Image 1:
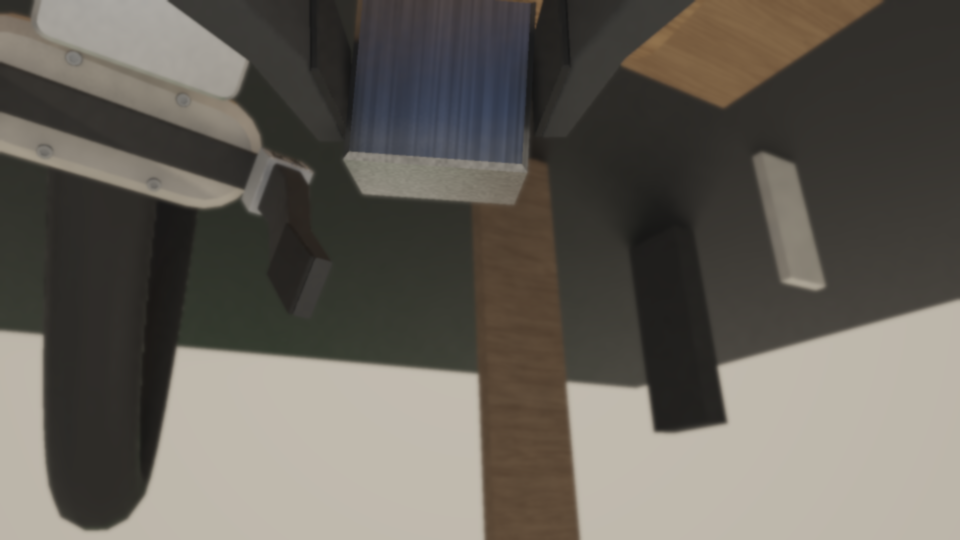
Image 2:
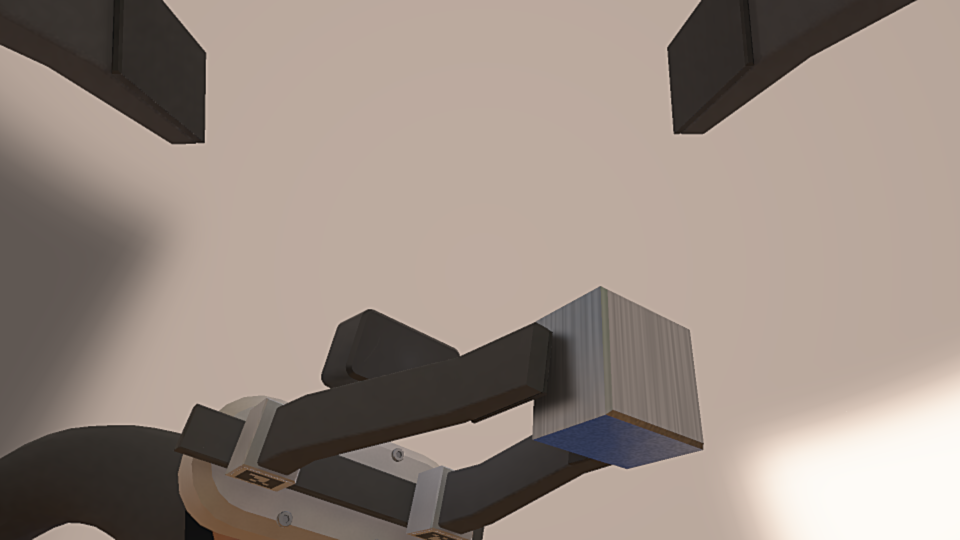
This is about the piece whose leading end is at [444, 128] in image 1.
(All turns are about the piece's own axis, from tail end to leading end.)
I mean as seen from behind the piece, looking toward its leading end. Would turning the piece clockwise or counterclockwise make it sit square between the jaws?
counterclockwise
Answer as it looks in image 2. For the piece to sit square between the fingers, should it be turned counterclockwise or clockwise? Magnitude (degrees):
6° clockwise
